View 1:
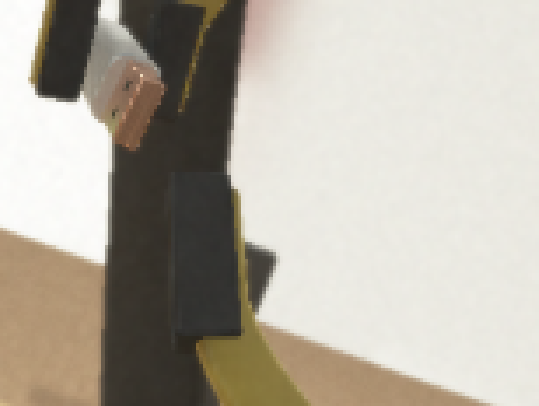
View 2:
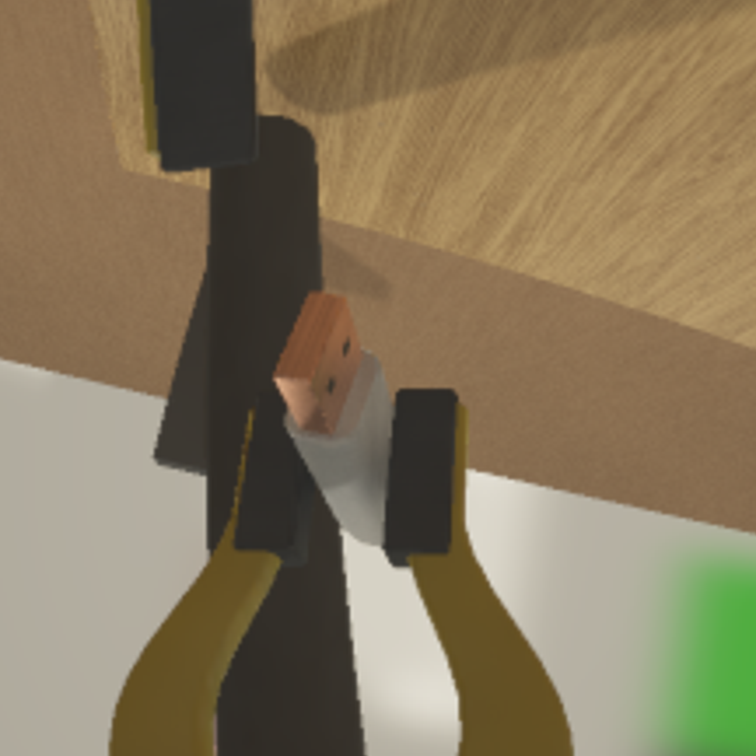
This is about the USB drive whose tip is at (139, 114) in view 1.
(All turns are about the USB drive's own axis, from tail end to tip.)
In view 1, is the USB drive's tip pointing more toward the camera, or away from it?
Toward
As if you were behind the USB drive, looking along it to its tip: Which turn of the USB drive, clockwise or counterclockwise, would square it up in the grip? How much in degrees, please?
Clockwise, 12 degrees
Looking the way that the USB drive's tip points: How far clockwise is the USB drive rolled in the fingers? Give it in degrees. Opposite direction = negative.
-12
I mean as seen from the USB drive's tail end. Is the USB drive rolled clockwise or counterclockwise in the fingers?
Counterclockwise
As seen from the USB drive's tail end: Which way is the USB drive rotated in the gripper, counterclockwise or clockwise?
Counterclockwise
